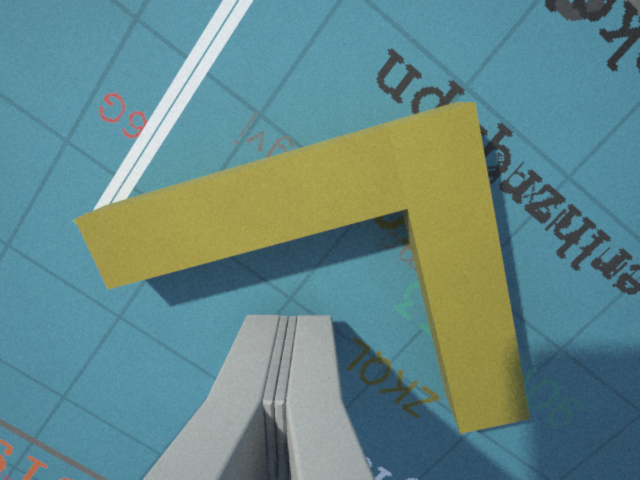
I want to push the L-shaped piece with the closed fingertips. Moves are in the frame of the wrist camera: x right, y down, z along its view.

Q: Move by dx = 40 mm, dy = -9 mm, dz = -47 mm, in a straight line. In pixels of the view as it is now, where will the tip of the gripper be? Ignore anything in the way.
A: (551, 372)

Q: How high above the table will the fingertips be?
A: 45 mm

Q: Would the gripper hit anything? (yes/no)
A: no
